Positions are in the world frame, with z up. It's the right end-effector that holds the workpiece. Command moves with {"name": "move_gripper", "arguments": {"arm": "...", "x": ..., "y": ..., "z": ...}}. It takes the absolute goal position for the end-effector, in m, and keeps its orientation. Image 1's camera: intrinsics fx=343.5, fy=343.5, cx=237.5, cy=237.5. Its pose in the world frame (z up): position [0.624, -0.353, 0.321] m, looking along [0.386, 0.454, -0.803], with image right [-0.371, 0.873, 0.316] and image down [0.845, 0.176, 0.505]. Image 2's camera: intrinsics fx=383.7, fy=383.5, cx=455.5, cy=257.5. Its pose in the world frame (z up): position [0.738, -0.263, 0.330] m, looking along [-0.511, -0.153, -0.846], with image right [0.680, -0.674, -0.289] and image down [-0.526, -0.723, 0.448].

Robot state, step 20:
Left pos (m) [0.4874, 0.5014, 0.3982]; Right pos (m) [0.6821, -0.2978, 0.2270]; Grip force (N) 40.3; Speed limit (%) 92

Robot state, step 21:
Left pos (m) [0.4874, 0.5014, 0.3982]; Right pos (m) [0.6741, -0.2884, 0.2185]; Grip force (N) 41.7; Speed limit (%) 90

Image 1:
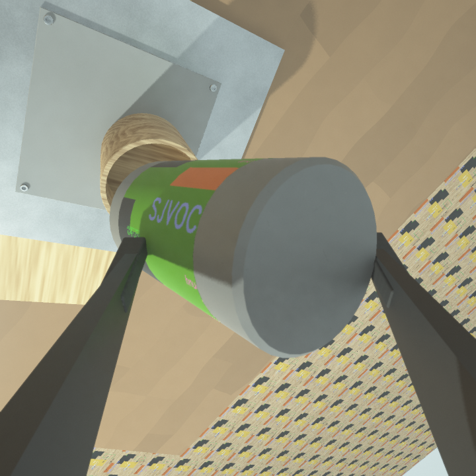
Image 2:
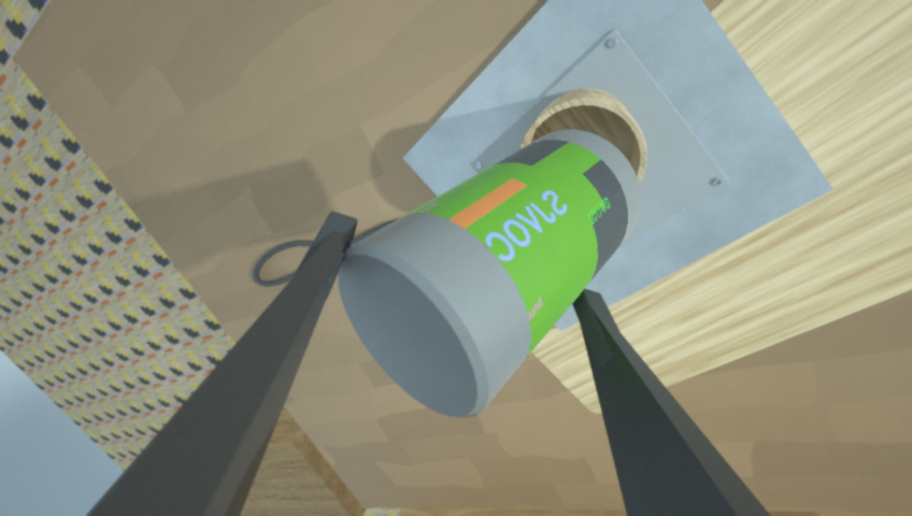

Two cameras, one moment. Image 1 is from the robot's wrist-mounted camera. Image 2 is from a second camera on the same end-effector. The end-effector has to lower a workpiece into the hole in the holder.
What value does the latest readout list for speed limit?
90%
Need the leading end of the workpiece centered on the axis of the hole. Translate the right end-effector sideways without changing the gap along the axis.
{"name": "move_gripper", "arguments": {"arm": "right", "x": 0.6768, "y": -0.2869, "z": 0.2185}}
